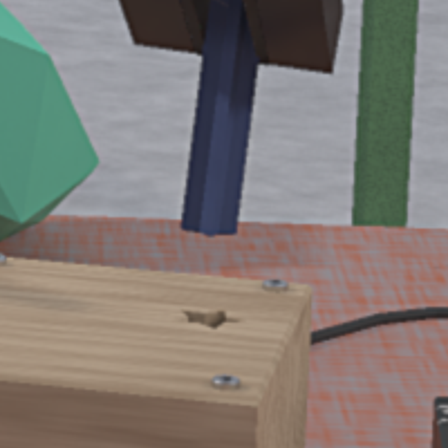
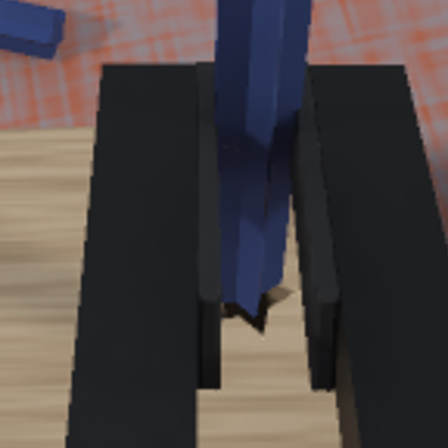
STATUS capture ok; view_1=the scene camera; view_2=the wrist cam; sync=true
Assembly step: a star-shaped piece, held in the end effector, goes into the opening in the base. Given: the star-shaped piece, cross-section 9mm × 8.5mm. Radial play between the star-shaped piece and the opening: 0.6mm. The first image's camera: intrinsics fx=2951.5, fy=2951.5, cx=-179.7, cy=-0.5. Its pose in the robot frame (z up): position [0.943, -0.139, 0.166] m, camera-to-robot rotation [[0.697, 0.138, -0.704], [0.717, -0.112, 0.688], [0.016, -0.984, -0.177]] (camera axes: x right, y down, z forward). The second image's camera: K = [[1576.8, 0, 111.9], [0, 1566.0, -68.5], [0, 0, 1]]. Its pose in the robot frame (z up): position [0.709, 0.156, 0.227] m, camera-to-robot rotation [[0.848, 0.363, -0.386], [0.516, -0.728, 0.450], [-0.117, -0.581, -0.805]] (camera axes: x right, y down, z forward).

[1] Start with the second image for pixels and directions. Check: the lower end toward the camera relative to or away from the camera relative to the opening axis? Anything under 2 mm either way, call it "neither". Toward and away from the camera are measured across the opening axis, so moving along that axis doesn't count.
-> toward

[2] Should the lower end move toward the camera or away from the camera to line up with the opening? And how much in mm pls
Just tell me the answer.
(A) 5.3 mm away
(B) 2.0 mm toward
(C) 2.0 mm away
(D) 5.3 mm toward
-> A

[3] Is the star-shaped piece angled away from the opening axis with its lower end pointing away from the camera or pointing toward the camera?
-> toward

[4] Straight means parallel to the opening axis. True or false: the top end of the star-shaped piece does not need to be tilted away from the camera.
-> True

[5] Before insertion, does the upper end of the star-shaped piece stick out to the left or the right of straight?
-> right

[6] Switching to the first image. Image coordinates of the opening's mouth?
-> (208, 317)

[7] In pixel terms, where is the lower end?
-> (206, 231)

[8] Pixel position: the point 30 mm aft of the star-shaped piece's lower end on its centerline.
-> (230, 43)

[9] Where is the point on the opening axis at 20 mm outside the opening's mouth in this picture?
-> (213, 195)

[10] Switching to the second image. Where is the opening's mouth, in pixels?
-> (247, 293)

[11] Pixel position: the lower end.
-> (241, 284)

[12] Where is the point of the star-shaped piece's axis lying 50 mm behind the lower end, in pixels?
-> (256, 53)

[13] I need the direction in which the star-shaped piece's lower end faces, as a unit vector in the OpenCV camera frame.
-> [0.04, 0.61, 0.79]

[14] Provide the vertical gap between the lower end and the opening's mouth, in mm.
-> 15.5 mm

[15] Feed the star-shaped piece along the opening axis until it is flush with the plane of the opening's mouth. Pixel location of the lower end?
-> (248, 332)

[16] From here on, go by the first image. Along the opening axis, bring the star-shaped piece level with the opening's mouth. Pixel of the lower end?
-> (202, 326)

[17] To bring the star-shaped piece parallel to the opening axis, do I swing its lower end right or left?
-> right

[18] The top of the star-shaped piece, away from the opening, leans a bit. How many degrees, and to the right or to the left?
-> 4.8° to the right
